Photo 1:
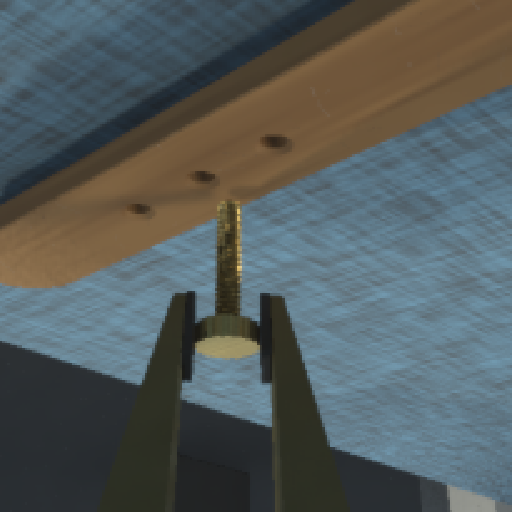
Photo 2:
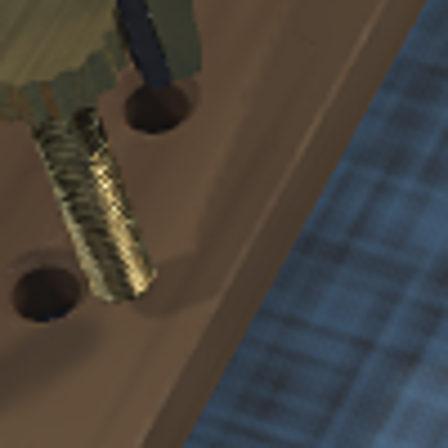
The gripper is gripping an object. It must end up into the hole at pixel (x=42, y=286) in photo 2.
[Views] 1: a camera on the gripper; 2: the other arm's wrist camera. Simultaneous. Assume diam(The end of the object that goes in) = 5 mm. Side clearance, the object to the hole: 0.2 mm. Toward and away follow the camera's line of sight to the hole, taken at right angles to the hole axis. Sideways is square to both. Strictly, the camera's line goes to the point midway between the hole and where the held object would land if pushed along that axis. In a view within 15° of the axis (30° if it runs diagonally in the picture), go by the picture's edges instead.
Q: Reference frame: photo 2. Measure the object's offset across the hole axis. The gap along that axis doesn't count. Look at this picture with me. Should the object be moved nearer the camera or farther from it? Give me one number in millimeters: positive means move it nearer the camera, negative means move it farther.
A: -4.3 mm

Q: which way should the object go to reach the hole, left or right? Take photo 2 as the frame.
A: left

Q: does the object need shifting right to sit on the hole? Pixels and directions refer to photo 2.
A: no
